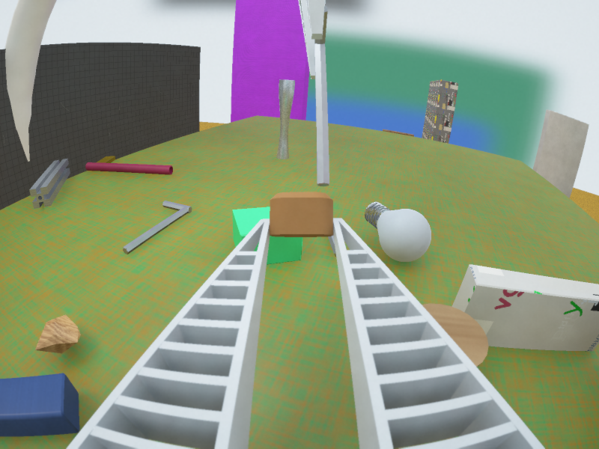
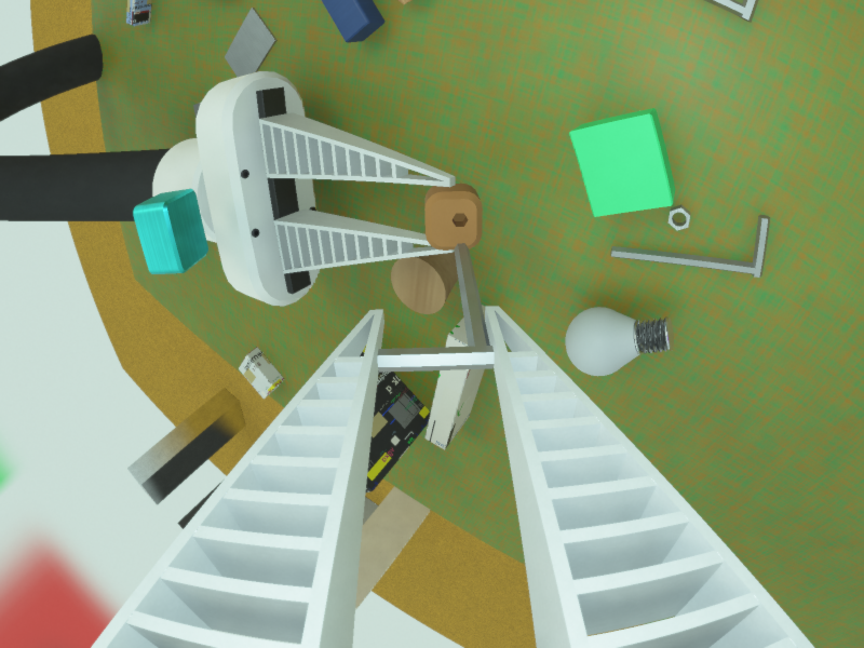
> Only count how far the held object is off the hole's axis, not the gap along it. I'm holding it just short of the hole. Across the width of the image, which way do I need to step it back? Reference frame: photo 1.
To the left.

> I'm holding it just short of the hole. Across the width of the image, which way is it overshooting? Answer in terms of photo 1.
To the right.

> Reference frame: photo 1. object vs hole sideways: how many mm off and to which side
10.2 mm, right
